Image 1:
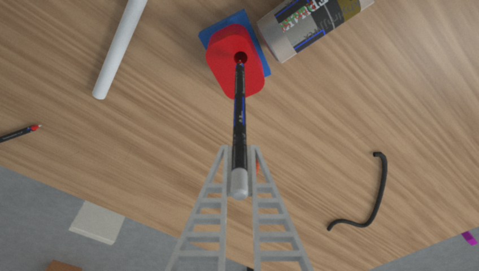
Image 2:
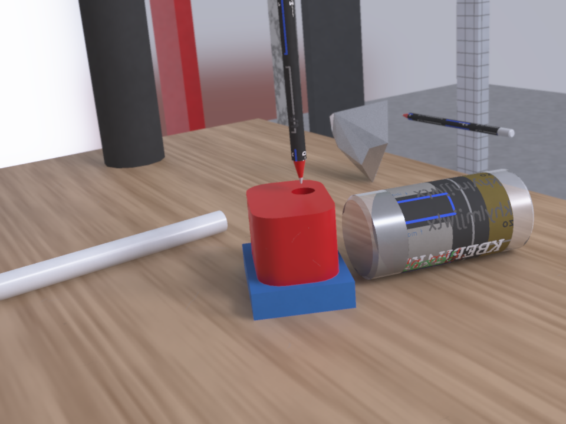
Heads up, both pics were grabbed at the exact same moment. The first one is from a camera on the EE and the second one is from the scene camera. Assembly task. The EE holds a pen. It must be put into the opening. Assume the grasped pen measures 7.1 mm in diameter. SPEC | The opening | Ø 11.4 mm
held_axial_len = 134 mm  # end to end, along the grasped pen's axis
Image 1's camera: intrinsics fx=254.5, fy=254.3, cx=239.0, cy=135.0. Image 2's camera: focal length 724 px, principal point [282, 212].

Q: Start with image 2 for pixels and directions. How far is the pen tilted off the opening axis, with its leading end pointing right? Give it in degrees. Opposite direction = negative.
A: 0.7

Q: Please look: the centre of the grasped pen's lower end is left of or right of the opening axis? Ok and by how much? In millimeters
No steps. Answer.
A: 0.7 mm left

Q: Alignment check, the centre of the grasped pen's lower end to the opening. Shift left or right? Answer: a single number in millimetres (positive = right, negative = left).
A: 0.7
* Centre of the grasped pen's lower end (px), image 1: [240, 60]
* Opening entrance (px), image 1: [240, 58]
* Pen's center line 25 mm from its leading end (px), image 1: [239, 74]
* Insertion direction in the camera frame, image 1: [0.00, -0.62, 0.79]
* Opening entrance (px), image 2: [303, 191]
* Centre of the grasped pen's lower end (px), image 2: [301, 183]
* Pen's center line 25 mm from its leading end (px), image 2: [296, 132]
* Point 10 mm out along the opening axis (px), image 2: [301, 171]
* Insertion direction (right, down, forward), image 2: [0.08, 0.94, 0.32]
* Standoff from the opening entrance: 4.0 mm
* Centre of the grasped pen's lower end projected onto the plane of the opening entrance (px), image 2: [301, 191]
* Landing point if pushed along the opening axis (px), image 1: [239, 58]

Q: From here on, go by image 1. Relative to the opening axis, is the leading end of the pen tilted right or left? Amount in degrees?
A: 0.2 degrees right
